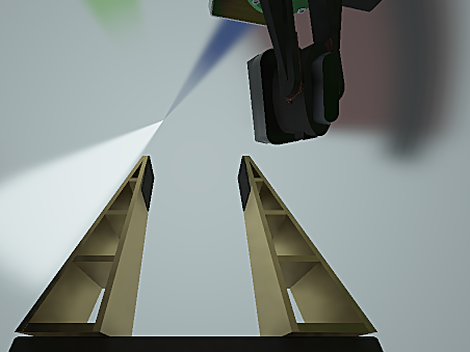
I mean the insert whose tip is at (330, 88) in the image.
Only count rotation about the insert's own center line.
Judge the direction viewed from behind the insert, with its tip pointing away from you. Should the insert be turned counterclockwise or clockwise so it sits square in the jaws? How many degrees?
Counterclockwise, 15°

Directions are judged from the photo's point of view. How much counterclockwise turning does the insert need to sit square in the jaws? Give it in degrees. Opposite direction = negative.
-15

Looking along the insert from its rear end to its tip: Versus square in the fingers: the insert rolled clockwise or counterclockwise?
Clockwise

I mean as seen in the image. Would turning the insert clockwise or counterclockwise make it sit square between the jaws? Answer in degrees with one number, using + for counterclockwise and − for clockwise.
-15
